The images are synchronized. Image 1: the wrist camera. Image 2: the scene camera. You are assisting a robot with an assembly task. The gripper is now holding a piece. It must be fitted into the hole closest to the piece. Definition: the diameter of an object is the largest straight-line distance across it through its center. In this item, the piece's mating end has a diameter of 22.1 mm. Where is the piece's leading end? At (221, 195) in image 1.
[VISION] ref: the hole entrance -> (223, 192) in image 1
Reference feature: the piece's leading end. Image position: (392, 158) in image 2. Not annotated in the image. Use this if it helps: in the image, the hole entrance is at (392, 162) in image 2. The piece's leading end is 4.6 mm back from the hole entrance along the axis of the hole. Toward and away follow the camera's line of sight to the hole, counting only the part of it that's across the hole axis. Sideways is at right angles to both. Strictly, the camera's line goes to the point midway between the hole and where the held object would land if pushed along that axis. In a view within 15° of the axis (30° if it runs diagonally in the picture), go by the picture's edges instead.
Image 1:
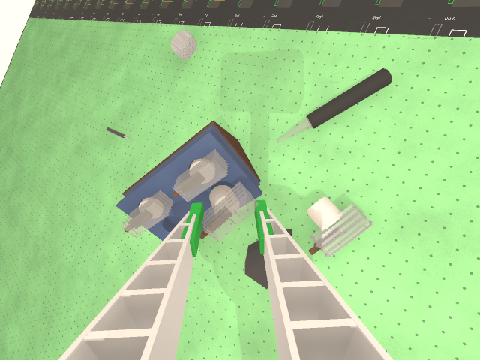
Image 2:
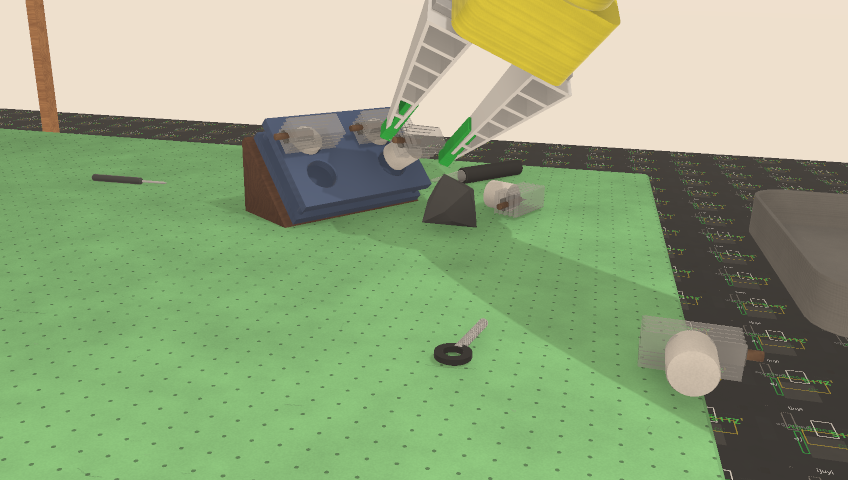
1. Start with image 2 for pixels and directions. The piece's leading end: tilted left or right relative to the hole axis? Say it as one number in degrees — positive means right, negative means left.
-14
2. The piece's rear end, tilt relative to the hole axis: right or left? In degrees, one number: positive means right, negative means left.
+14
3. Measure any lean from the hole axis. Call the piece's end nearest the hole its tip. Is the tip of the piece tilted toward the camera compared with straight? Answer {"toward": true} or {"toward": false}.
{"toward": true}
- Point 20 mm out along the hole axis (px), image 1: (222, 205)
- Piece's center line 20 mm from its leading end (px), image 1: (226, 206)
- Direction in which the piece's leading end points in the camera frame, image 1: [-0.32, -0.41, 0.85]
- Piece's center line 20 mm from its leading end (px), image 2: (411, 146)
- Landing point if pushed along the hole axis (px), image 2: (390, 161)
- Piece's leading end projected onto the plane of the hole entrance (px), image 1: (221, 192)
